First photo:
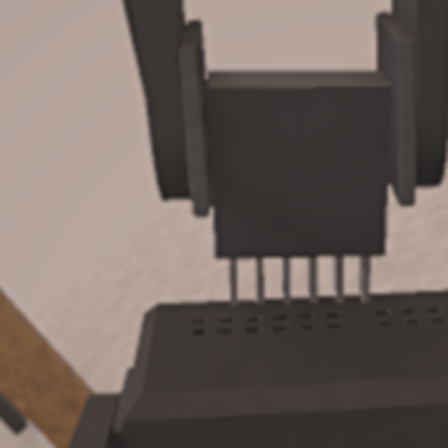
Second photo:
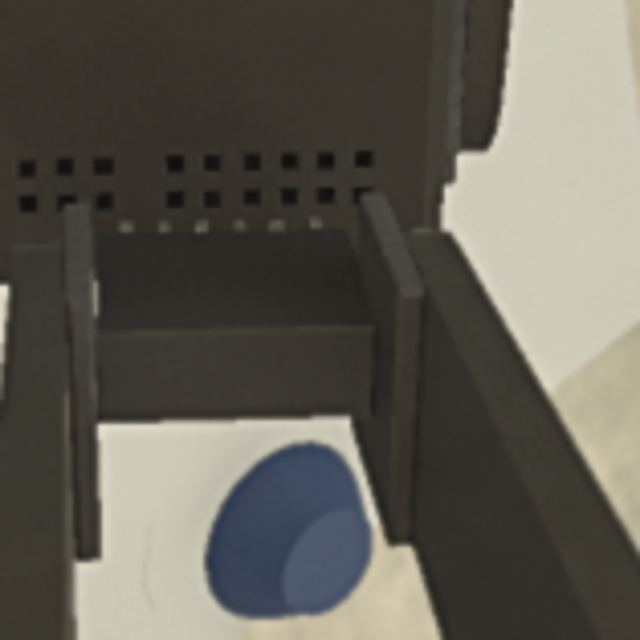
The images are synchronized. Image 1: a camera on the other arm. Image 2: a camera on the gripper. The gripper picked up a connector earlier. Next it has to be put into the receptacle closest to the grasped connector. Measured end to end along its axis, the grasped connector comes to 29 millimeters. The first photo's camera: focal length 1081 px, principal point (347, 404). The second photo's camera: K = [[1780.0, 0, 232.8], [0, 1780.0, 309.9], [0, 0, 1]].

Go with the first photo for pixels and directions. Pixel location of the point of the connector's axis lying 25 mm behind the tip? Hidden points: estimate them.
(298, 111)
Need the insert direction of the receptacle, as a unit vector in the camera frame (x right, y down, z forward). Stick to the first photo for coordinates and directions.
[0.02, 0.88, 0.47]
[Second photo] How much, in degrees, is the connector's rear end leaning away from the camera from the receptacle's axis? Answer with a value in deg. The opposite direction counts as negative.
-2
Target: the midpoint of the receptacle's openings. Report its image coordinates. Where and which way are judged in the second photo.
(269, 180)
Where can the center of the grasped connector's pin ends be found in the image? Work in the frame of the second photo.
(220, 243)
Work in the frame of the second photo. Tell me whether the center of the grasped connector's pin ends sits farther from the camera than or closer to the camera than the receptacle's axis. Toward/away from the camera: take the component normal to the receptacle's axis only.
farther
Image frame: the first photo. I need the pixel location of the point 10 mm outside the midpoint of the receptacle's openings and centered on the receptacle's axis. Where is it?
(262, 249)
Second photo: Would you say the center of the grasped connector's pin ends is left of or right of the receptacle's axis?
left
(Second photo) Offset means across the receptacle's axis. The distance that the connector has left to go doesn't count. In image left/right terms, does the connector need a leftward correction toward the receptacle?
No
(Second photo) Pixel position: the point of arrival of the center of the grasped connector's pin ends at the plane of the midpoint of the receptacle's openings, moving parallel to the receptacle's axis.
(219, 238)
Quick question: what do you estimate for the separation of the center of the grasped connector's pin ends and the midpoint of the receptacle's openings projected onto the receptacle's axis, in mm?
1 mm
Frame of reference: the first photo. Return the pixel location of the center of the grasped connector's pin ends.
(299, 296)
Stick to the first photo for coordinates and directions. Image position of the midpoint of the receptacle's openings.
(266, 322)
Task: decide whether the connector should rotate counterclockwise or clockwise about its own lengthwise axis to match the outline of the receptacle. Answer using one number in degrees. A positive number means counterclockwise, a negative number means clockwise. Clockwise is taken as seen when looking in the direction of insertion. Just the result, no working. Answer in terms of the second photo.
0
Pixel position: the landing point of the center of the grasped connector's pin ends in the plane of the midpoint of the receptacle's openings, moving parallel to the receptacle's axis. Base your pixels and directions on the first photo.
(299, 304)
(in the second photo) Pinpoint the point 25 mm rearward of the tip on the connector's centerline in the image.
(233, 354)
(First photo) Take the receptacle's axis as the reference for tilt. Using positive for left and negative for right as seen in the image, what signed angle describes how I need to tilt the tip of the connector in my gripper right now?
-2°
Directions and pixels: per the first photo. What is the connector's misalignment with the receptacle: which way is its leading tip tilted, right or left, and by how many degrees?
Left, 2 degrees
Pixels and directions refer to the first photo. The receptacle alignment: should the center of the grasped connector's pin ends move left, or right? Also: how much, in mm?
left, 5 mm
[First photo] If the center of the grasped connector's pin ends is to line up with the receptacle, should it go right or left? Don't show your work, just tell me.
left
